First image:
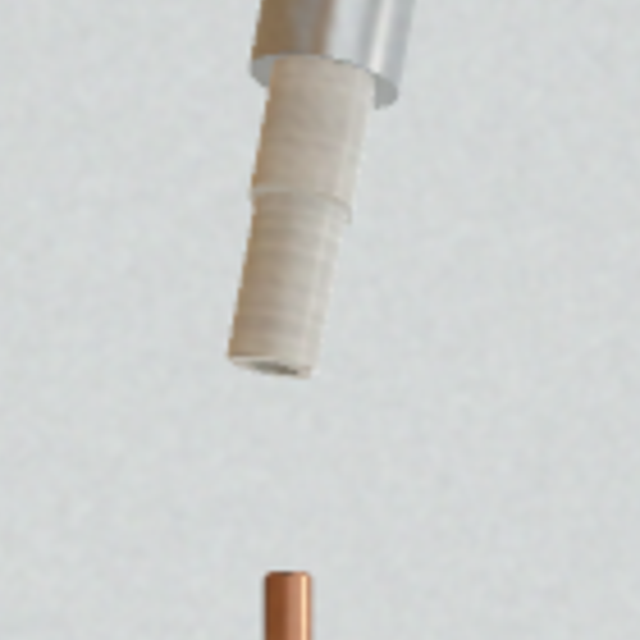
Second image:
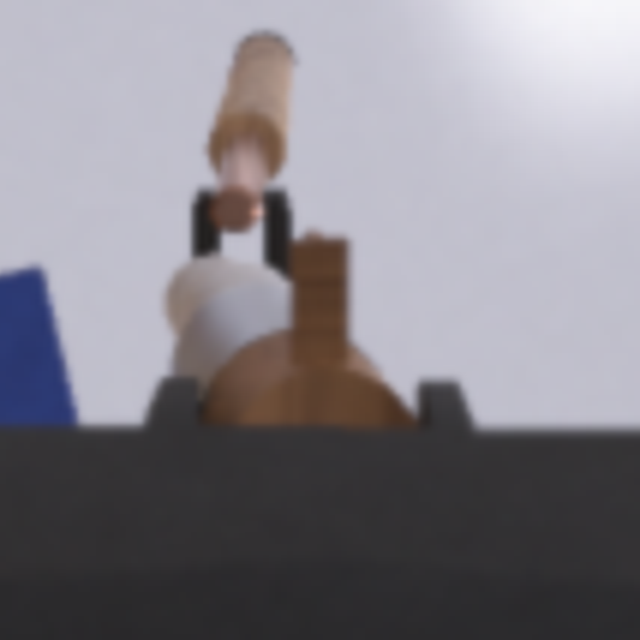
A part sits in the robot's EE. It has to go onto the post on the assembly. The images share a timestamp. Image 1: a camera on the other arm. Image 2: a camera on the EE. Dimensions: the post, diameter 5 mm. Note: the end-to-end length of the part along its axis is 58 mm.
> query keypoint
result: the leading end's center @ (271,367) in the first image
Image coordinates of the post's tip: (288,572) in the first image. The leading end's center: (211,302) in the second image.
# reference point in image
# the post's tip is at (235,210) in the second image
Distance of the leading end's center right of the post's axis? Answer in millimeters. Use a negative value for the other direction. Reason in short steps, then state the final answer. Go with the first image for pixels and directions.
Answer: Leading end at (271,367), post at (288,572)
Gap along the axis ≈ 19.5 mm
Pushed straight on, it lands at (271,567)
Its miss has a component of 16.7 px left
Scale that way ≈ 10.2 px/mm
Offset = 16.7 / 10.2 = 1.6 mm
=> -1.6

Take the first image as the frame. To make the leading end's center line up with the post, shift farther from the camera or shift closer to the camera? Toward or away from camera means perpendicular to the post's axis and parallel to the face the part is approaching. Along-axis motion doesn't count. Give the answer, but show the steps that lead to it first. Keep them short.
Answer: Leading end at (271,367), post at (288,572)
Gap along the axis ≈ 19.5 mm
Pushed straight on, it lands at (271,567)
Its miss has a component of 5.1 px closer to the camera
Scale that way ≈ 0.92 px/mm
Offset = 5.1 / 0.92 = 5.5 mm
=> farther

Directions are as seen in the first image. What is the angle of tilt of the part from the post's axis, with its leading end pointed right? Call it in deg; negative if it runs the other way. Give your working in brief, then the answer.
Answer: Leading end at (271,367)
30 mm back along its center line: (325,71)
If it were straight, that would be at (271,67)
The difference has a component of 54.1 px right
At about 10.15 px/mm, that's 54.1 / 10.15 = 5.3 mm
Its back end leans asin(5.3 / 30) = 10° that way, so its leading end points left
=> -10
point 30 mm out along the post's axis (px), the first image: (288,276)
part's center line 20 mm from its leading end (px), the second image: (244,349)
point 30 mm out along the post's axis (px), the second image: (225,264)
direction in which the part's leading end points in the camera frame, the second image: [-0.18, -0.15, 0.97]
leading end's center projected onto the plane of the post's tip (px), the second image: (219,265)

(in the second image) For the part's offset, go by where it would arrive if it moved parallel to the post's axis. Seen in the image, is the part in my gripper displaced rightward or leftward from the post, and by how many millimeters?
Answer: Leftward, 1.6 mm
